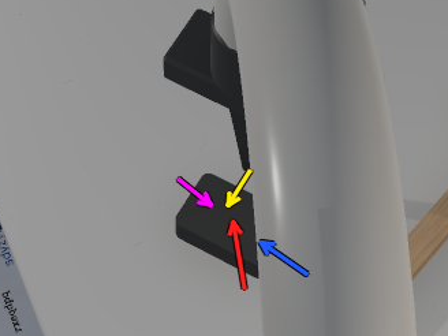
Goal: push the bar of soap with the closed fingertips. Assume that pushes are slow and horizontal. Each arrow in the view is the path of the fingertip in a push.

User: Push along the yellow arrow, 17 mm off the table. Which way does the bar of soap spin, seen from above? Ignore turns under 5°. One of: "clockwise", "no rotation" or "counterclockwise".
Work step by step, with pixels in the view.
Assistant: The push goes from [249, 171] to [228, 205].
In the view, it goes mostly down.
The center of mass is at [233, 225].
The push's line passes left of the center of mass.
Pushing down, left of the center of mass, turns it counterclockwise.
Answer: counterclockwise
